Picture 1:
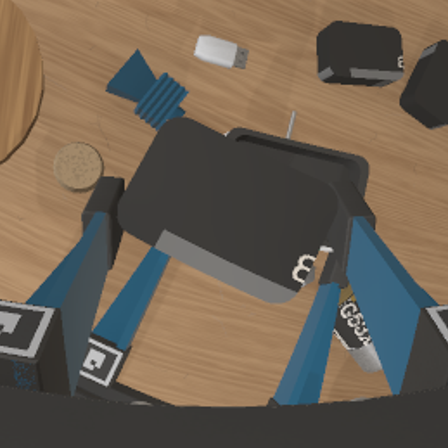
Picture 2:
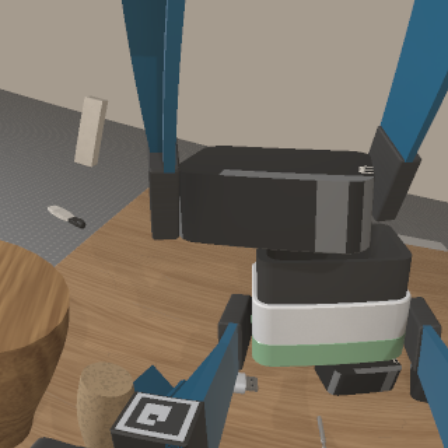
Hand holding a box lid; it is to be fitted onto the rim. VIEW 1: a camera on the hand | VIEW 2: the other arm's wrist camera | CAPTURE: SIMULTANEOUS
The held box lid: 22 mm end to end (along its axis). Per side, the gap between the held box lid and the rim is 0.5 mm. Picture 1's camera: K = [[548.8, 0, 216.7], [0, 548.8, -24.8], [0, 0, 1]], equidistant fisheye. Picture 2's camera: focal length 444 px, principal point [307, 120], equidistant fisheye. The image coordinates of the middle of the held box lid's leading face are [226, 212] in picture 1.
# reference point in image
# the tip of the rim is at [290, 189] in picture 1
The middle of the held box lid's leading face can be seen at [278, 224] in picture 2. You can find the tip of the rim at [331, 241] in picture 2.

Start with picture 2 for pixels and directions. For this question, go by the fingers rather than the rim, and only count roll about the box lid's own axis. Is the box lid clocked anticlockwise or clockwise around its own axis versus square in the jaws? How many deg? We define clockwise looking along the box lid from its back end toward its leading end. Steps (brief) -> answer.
Across its leading end, its midline runs from [193, 217] to [368, 229]
Square in the fingers, that would run from [188, 232] to [358, 215]
So it's rolled about 26° clockwise
Answer: Clockwise, 26°

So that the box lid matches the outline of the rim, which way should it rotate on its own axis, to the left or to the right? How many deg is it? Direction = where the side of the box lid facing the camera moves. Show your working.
Across its leading end, its midline runs from [193, 217] to [368, 229]
Matched to the rim, that would run from [189, 224] to [365, 222]
So it's rolled about 12° to the left
Answer: Right, 12°

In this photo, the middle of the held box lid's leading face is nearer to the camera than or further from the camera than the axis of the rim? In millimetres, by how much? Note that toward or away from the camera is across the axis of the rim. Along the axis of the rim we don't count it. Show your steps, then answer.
Leading end at [278, 224], rim at [331, 241]
Gap along the axis ≈ 12.7 mm
Pushed straight on, it lands at [277, 257]
Its miss has a component of 19.2 px nearer to the camera
Scale that way ≈ 1.12 px/mm
Offset = 19.2 / 1.12 = 17.1 mm
Answer: Nearer, 17.1 mm

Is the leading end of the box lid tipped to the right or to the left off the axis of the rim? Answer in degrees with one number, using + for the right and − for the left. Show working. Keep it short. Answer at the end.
Leading end at [278, 224]
20 mm back along its center line: [278, 168]
If it were straight, that would be at [280, 168]
The difference has a component of 1.5 px to the left
At about 3.03 px/mm, that's 1.5 / 3.03 = 0.5 mm
Its back end leans asin(0.5 / 20) = 1° that way, so its leading end points to the right
Answer: 1
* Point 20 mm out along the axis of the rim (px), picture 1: [300, 185]
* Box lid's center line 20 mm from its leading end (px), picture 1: [228, 210]
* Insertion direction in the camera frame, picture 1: [-0.03, 0.43, 0.90]
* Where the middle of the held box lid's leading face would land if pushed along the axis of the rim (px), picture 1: [224, 212]

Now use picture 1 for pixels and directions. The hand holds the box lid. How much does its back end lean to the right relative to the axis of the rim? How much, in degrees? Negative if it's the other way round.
-1

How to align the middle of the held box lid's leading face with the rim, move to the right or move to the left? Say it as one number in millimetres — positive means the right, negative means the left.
24.4

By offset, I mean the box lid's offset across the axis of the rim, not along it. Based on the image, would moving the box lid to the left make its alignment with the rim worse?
Yes
